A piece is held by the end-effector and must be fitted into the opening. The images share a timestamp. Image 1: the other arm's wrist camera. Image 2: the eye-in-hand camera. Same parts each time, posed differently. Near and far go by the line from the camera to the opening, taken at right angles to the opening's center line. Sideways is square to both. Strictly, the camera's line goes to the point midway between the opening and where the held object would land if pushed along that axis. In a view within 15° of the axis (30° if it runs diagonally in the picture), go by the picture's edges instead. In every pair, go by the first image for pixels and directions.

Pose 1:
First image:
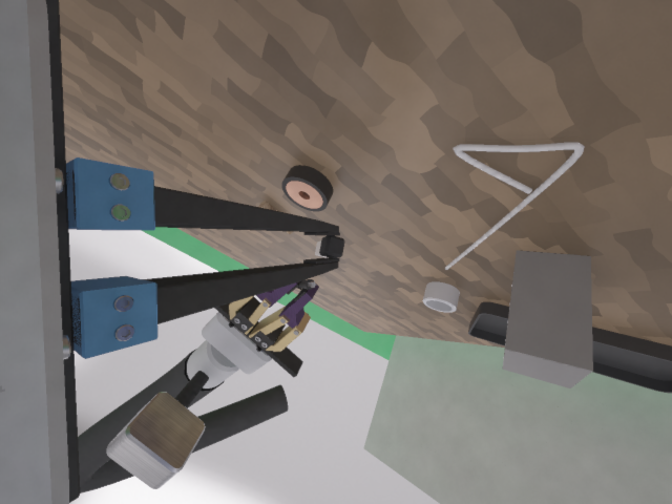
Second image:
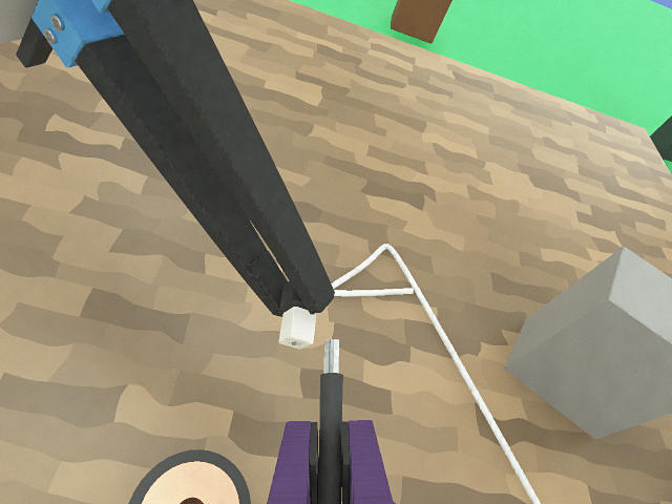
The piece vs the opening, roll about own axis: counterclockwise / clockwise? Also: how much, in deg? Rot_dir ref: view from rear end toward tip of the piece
counterclockwise, 9.6°
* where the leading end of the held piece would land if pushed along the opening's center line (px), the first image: (316,284)
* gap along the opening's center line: 4.6 mm

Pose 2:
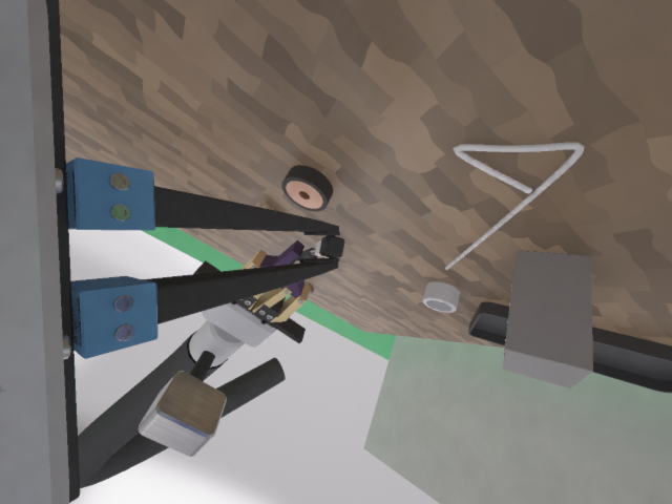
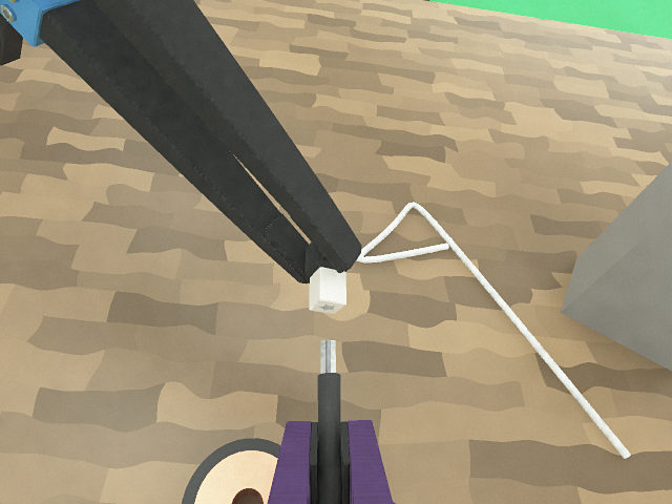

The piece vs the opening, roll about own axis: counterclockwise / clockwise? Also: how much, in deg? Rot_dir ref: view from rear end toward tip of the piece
0.0°
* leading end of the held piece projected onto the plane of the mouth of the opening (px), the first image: (322,249)
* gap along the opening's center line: 10.8 mm

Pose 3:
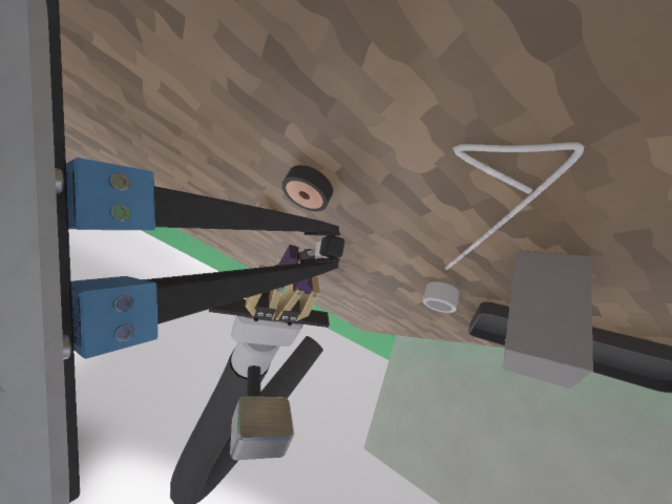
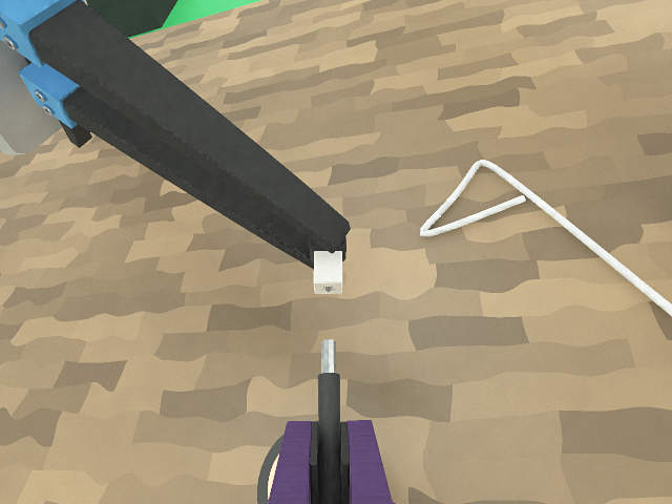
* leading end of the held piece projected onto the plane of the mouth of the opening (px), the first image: (321,249)
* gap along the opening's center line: 17.3 mm

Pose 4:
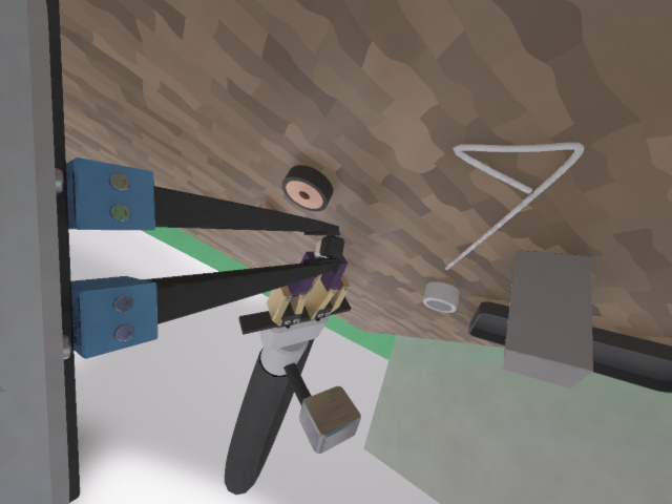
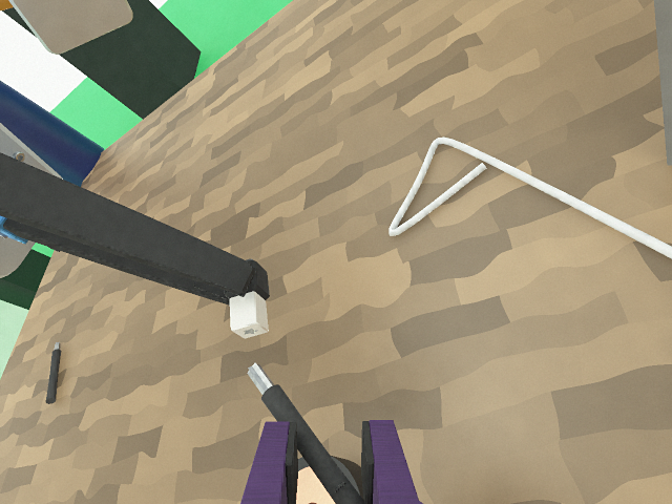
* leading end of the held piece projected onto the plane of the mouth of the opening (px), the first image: (322,251)
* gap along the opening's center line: 12.3 mm

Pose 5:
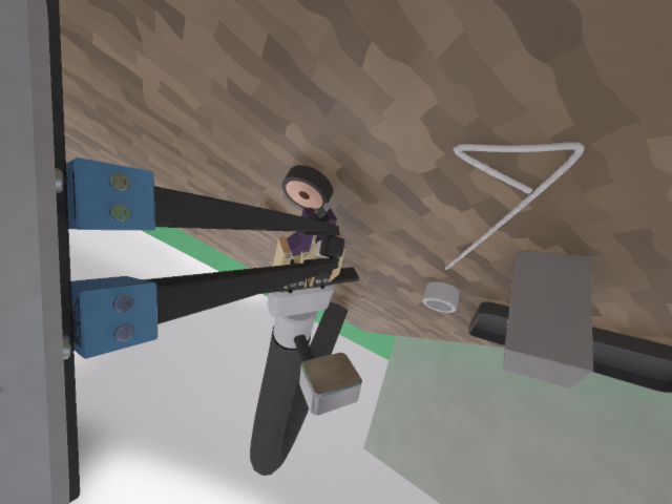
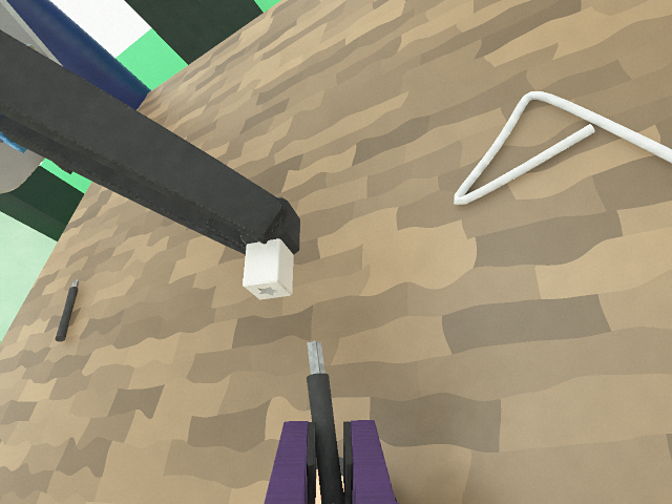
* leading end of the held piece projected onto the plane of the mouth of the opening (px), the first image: (330,203)
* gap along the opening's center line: 3.2 mm

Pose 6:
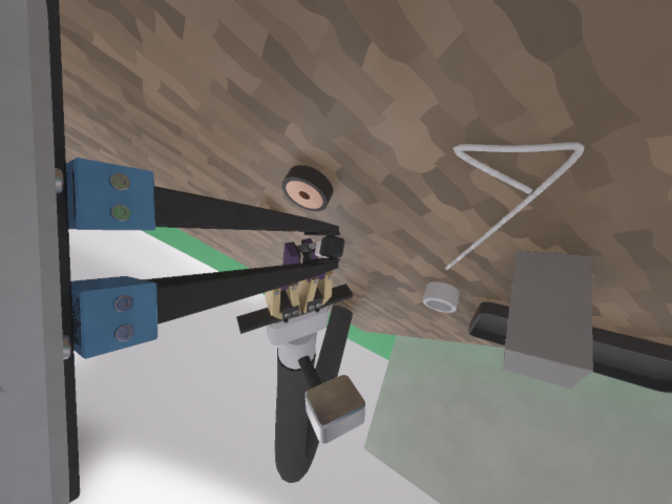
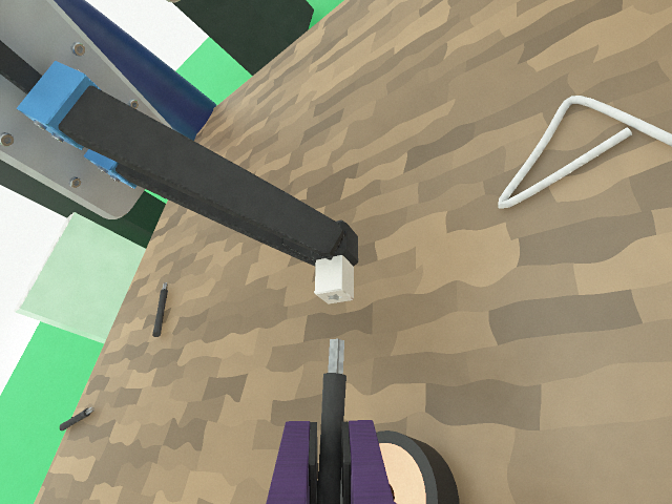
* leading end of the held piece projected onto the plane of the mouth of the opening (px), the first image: (321,242)
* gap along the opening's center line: 11.9 mm
